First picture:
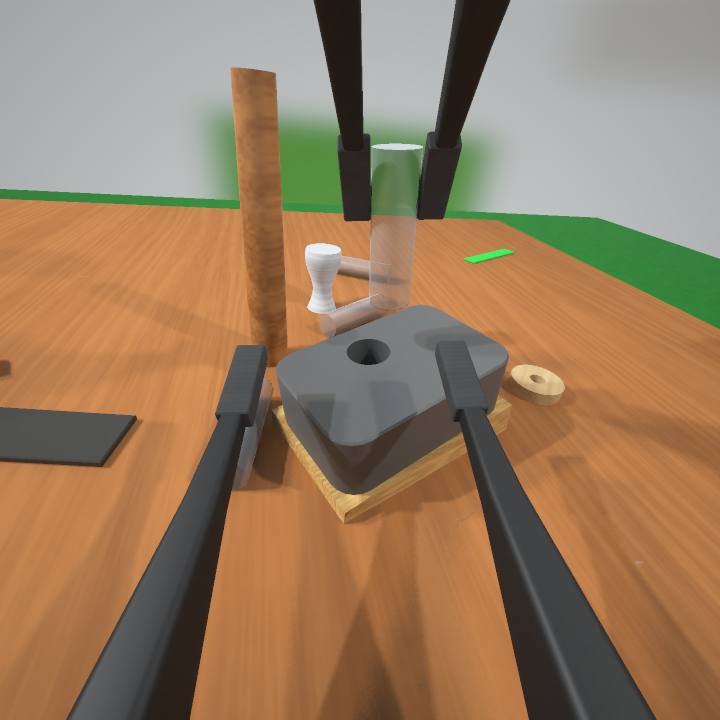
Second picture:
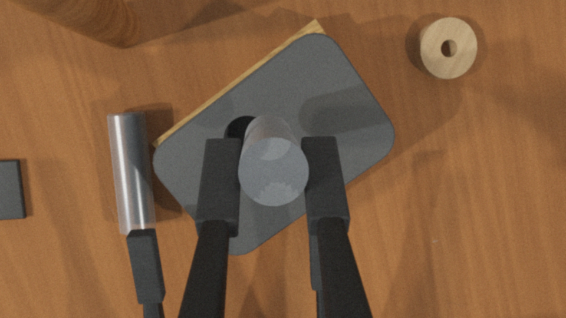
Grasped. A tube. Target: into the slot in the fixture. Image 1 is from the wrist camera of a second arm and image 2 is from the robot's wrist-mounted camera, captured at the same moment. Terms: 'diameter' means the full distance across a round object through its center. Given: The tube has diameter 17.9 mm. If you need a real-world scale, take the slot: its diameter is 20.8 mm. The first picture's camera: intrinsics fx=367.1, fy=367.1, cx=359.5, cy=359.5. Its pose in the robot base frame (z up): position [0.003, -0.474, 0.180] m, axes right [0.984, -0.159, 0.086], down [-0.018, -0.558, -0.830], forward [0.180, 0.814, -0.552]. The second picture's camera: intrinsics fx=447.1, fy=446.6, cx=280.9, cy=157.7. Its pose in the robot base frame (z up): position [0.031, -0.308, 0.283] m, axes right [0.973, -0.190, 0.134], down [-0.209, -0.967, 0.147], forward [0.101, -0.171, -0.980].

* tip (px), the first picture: [389, 302]
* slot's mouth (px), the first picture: [368, 351]
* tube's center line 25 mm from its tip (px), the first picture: [392, 246]
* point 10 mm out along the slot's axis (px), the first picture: [368, 333]
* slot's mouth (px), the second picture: [247, 139]
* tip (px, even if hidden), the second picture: [268, 137]
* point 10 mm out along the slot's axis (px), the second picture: [246, 143]
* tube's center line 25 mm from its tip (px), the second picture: [270, 148]
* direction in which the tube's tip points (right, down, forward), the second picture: [-0.05, -0.19, 0.98]
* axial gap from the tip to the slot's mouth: 23.5 mm
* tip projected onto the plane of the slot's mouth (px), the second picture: [268, 127]
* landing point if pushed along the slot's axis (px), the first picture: [387, 345]
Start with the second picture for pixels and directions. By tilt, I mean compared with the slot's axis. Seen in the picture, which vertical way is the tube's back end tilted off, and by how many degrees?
Up, 2°
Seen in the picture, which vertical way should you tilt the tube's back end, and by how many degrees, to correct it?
Down, 2°
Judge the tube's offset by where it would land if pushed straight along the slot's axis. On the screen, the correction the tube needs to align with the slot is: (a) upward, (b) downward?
(b) downward
